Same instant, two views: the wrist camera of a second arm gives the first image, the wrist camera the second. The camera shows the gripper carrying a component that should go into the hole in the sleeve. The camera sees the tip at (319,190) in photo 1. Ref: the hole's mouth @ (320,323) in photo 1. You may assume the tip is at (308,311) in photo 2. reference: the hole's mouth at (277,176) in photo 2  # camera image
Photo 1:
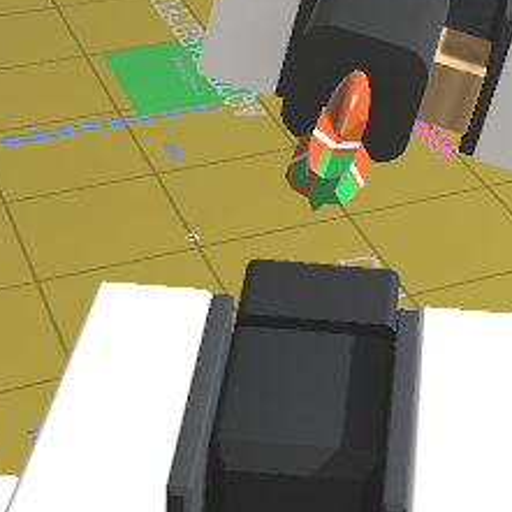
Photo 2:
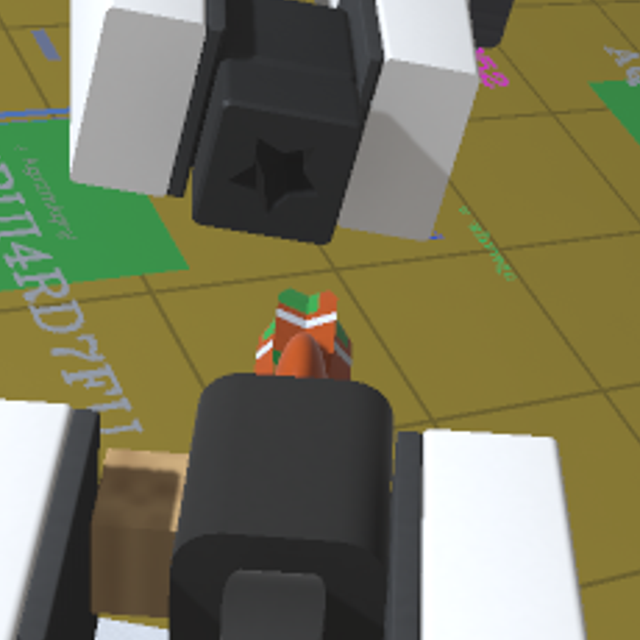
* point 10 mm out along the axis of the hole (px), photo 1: (330,255)
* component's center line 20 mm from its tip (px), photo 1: (355,89)
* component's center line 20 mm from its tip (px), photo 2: (292,467)
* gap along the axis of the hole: 20 mm
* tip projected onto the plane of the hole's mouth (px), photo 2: (297,180)
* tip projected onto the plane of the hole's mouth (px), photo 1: (298,323)
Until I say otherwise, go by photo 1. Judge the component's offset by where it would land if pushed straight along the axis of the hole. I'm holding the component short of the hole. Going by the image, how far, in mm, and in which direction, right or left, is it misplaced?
2 mm, left
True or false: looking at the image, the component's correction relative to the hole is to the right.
True
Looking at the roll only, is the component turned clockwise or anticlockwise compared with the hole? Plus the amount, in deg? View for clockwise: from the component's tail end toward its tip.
anticlockwise, 10.7°
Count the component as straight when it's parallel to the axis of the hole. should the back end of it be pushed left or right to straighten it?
left
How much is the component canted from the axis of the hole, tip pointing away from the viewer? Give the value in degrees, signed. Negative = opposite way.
-0.4
